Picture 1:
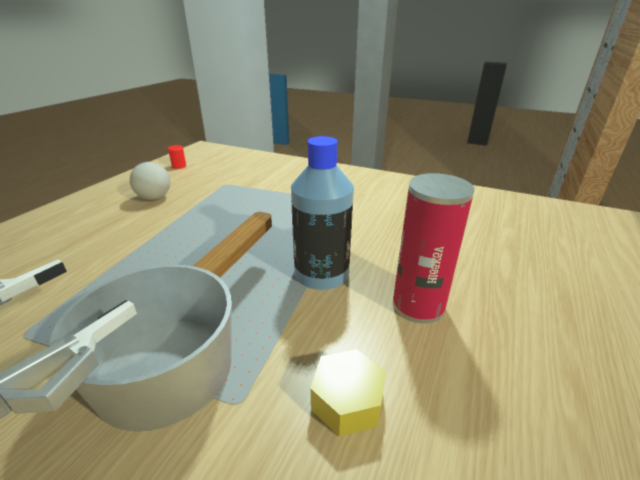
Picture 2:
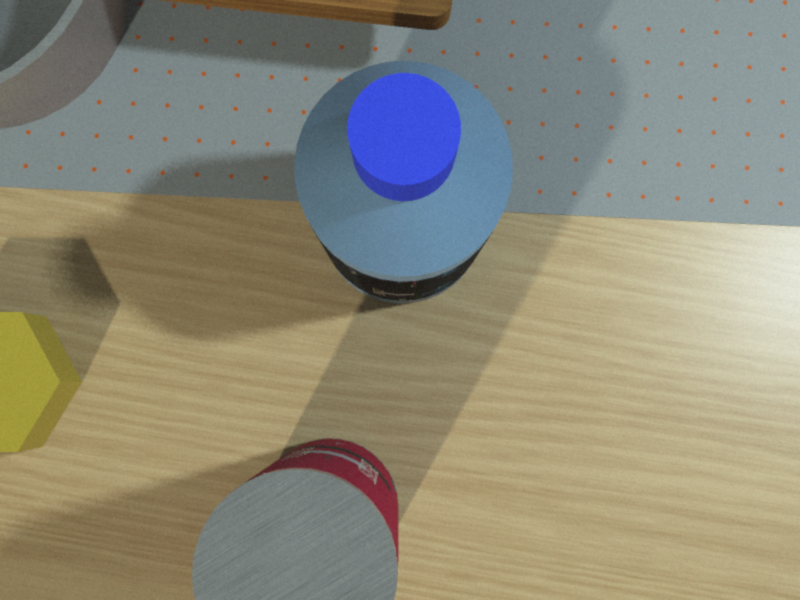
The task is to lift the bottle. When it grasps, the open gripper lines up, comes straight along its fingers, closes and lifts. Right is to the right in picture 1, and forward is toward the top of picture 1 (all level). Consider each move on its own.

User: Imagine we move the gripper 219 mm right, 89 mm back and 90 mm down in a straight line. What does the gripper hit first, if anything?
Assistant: The pan

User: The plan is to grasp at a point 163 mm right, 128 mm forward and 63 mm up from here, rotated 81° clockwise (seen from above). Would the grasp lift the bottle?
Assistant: No
